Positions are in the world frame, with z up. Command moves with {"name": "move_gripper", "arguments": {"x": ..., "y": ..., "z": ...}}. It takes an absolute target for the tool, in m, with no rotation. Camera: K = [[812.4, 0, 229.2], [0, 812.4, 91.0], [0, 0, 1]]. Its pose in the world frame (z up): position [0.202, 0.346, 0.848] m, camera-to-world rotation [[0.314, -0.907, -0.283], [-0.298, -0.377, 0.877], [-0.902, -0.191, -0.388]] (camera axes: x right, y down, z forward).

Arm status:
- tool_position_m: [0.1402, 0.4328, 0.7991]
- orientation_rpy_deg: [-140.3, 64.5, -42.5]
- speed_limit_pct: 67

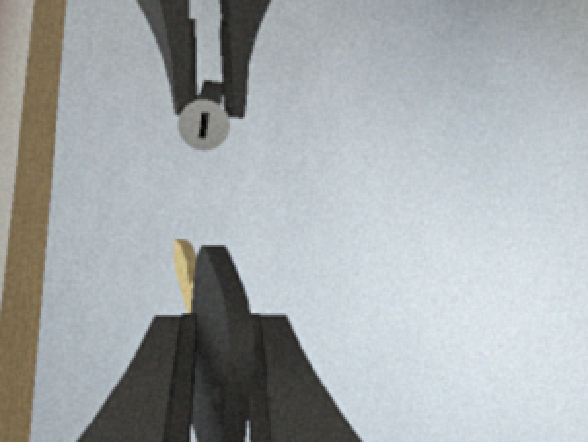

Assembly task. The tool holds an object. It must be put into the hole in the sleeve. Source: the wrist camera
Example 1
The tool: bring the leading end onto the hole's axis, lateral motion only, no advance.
{"name": "move_gripper", "arguments": {"x": 0.1460, "y": 0.4341, "z": 0.8009}}
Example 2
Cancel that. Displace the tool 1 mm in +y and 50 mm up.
{"name": "move_gripper", "arguments": {"x": 0.1402, "y": 0.4338, "z": 0.8491}}
